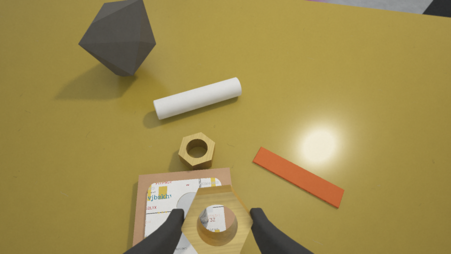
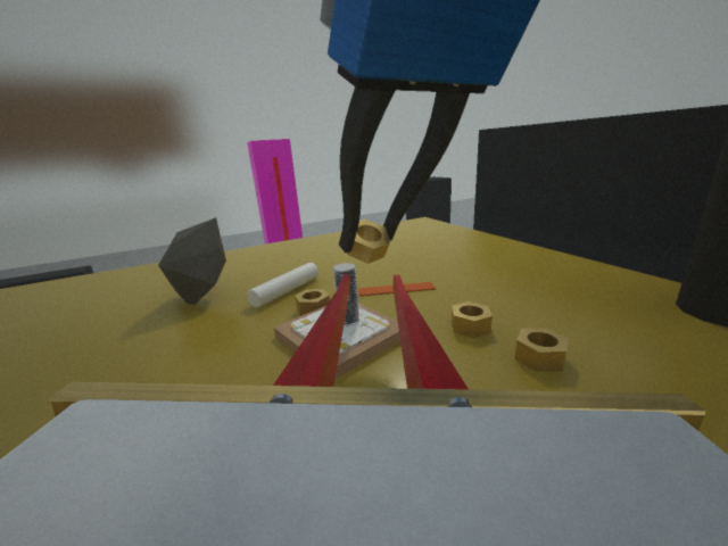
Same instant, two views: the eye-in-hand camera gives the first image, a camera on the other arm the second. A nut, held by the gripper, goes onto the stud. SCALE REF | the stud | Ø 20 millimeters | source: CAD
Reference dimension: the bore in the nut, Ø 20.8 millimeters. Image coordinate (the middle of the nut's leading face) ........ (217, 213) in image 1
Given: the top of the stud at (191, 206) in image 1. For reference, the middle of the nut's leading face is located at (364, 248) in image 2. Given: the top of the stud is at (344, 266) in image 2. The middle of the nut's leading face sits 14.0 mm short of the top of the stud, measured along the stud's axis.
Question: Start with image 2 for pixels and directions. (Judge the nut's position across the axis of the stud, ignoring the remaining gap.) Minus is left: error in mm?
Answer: 18.0 mm
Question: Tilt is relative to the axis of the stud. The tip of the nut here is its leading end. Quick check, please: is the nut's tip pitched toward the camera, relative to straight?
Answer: No
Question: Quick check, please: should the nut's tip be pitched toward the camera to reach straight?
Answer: Yes
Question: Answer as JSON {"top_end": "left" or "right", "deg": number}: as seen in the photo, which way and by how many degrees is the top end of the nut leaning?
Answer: {"top_end": "right", "deg": 15.9}
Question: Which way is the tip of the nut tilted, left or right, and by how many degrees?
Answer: Left, 15.9 degrees
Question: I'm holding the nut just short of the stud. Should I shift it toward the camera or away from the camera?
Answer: I should shift it toward the camera.
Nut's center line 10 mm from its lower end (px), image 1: (217, 220)
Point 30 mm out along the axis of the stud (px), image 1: (186, 192)
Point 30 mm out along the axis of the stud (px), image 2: (341, 232)
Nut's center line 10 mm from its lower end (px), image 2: (367, 239)
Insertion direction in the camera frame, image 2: [0.06, 0.93, 0.35]
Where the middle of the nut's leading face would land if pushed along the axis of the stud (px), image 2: (365, 264)
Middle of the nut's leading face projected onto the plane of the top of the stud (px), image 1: (217, 218)
